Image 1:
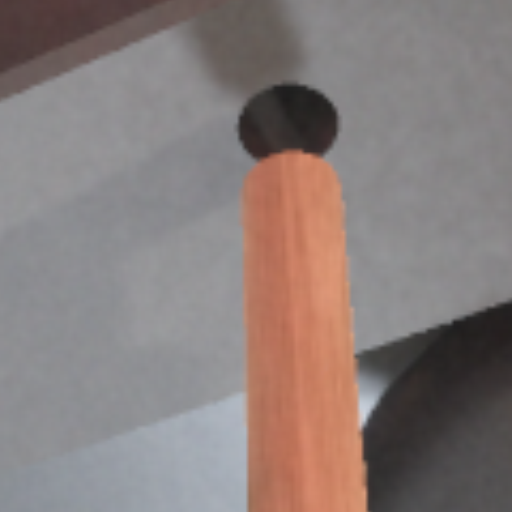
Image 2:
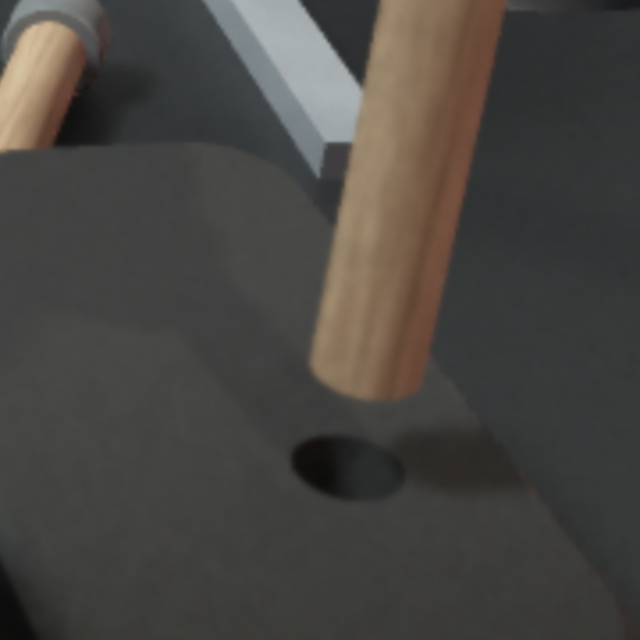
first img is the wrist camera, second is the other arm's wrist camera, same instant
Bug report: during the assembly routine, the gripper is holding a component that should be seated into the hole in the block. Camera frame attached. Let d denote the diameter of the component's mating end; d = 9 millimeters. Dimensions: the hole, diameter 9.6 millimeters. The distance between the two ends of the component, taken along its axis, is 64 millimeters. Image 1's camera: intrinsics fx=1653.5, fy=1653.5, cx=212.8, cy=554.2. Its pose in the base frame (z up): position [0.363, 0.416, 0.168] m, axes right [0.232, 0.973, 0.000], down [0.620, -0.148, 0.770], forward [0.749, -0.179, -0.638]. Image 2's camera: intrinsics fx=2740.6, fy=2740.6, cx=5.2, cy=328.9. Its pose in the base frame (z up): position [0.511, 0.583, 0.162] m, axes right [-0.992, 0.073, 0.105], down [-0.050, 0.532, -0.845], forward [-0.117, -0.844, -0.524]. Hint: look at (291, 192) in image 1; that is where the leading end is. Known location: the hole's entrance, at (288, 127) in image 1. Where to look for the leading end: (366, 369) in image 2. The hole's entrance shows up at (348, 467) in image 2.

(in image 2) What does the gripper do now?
It's lined up and straight, so push it straight in.
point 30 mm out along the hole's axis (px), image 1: (298, 346)
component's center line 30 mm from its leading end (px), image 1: (303, 432)
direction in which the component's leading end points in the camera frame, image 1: [0.00, -0.77, 0.64]
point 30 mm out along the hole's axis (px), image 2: (415, 145)
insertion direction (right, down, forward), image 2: [-0.10, 0.85, 0.52]
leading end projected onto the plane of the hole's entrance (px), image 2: (346, 467)
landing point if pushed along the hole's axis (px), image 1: (288, 128)
